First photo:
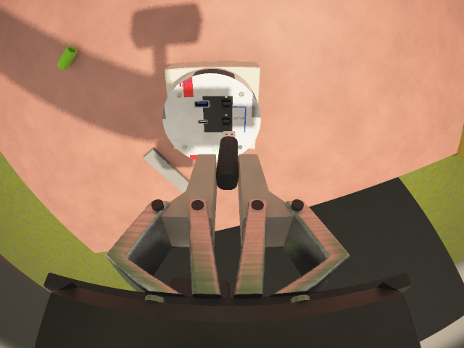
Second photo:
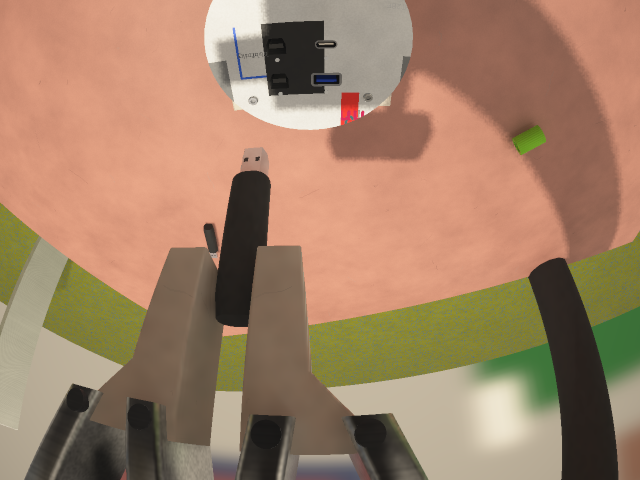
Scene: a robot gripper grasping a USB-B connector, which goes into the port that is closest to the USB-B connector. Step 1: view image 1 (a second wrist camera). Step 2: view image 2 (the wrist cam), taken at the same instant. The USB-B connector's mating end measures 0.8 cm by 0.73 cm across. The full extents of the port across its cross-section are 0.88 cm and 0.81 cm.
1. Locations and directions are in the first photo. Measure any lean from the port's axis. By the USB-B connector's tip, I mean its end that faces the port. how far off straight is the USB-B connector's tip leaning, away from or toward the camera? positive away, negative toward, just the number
+4°
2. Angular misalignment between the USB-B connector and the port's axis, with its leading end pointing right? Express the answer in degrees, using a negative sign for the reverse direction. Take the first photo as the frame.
2
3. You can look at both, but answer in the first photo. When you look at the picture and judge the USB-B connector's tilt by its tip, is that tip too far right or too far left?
The tip is too far right.
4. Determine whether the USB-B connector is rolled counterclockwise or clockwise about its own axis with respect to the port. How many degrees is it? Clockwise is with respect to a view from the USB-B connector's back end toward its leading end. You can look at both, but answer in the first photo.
0 degrees
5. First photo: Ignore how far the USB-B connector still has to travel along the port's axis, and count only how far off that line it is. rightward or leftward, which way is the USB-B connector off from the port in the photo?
rightward
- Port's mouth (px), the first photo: [226, 103]
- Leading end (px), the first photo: [229, 135]
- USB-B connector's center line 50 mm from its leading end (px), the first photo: [227, 177]
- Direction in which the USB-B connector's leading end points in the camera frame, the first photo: [0.03, -0.56, 0.83]
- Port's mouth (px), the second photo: [279, 81]
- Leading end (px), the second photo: [255, 155]
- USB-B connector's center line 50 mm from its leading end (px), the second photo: [239, 305]
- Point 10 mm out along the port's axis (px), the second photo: [277, 89]
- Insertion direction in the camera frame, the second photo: [0.00, -0.80, 0.60]
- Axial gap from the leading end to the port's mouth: 62 mm
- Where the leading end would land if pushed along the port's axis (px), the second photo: [274, 80]
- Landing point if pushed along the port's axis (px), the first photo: [228, 104]
